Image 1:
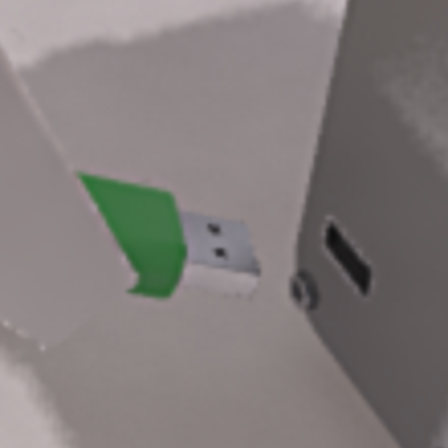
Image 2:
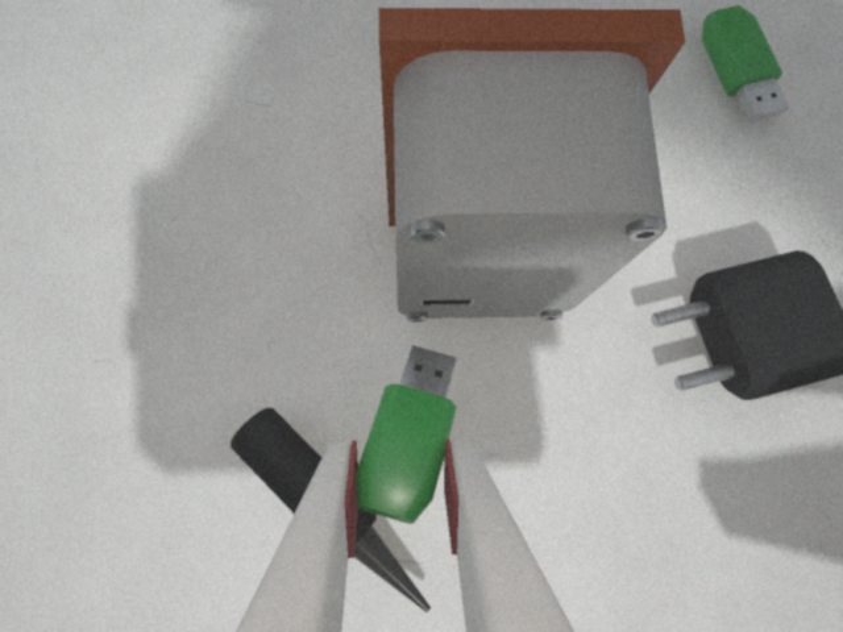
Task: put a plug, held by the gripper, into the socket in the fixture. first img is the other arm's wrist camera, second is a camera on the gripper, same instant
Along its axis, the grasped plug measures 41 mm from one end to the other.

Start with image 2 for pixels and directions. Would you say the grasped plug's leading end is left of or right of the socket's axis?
left
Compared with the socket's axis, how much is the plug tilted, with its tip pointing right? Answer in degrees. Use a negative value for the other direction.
16
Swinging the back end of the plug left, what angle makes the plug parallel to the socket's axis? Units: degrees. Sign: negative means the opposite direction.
-16
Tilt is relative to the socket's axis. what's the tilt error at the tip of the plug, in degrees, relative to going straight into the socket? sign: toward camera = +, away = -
-16°
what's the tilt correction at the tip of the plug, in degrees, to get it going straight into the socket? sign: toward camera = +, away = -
+16°
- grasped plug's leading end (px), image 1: (249, 260)
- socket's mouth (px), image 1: (347, 258)
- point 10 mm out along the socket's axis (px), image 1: (285, 272)
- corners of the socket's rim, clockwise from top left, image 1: (329, 217), (373, 272), (366, 299), (323, 244)
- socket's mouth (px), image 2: (446, 302)
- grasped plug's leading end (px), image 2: (433, 354)
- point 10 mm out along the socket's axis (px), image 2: (448, 339)
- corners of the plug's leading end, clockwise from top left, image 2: (411, 344), (457, 357), (455, 364), (410, 351)
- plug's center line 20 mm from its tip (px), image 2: (411, 427)
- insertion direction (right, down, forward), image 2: [-0.02, -0.97, 0.23]
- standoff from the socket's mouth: 14 mm
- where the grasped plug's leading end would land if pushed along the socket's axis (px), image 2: (432, 302)
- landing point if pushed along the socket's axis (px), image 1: (334, 241)
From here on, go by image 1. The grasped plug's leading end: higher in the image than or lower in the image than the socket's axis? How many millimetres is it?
3 mm higher
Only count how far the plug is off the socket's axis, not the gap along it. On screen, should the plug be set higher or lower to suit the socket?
lower
